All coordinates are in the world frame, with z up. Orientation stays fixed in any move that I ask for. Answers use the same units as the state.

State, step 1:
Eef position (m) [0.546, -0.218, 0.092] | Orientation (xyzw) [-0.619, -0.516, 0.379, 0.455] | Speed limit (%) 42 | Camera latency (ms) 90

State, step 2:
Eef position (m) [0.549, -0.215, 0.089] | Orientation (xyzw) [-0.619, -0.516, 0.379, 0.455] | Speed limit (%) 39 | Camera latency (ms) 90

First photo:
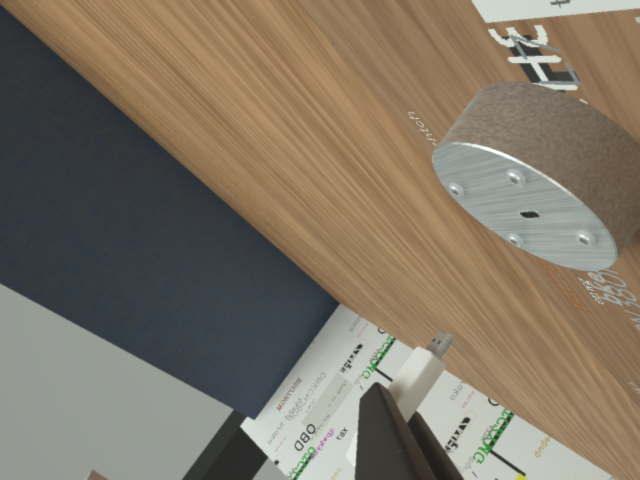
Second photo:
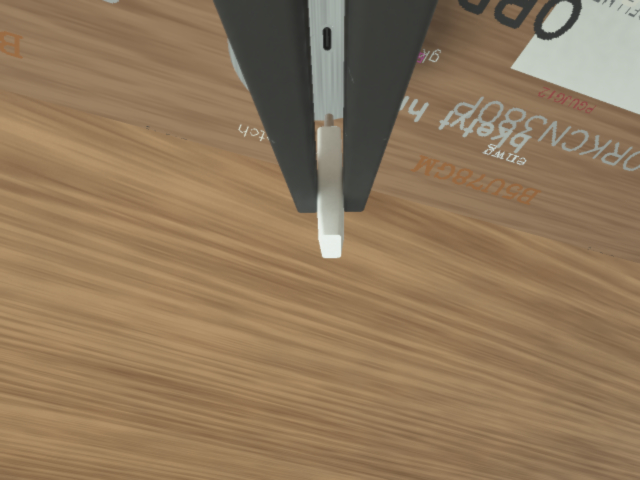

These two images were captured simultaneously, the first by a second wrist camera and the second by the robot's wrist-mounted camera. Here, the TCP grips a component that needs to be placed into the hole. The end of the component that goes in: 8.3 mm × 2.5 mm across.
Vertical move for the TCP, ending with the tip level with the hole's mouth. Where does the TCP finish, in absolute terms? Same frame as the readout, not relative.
[0.549, -0.215, 0.047]
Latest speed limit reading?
39%
